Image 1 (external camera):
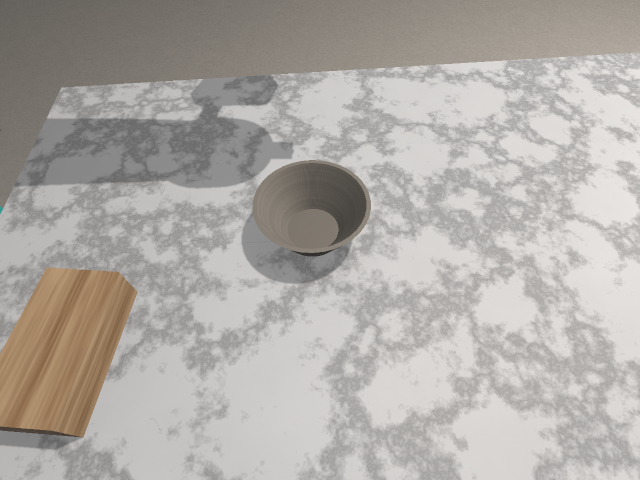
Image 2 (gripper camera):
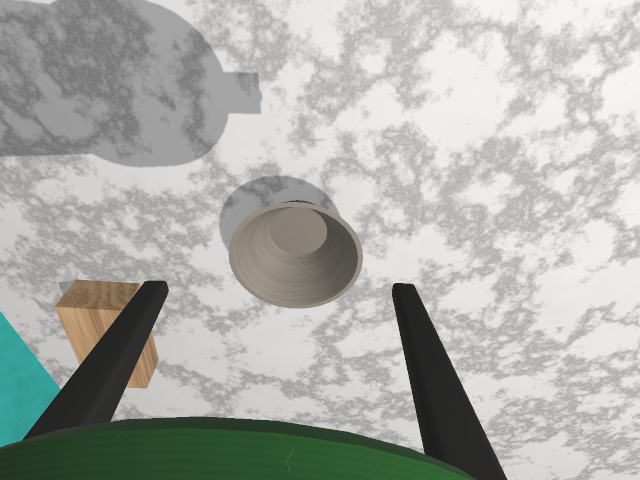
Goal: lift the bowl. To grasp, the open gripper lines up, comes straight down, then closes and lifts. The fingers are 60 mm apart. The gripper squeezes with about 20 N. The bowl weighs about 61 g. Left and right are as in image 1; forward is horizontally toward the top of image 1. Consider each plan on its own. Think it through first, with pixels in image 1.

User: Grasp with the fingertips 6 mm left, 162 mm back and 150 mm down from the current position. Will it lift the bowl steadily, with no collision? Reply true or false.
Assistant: Open fingertips: [269, 283] and [351, 283]
Their height above the table: 27 mm
Way in: clear.
Between the pads: nothing. They close 16 mm to the side of it.
Answer: false

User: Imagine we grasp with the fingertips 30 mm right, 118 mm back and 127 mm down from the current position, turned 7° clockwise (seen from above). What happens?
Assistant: Open fingertips: [318, 211] and [399, 219]
Their height above the table: 50 mm
Way in: clear.
Between the pads: nothing. They close 10 mm short of it.
Answer: The fingers miss it, and close on air.
